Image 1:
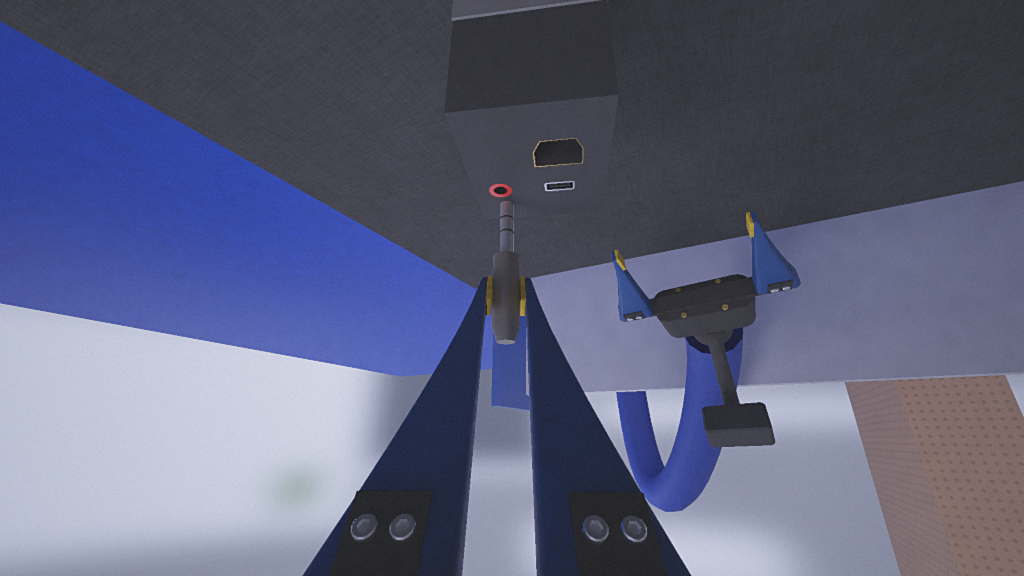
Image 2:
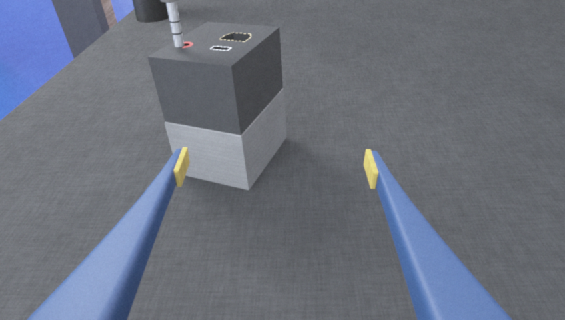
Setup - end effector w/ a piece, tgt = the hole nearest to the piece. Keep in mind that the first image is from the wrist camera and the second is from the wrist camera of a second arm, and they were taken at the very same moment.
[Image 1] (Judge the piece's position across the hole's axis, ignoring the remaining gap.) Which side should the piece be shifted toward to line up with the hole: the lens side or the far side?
the lens side
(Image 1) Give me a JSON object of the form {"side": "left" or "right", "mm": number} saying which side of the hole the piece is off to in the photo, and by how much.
{"side": "right", "mm": 3.2}
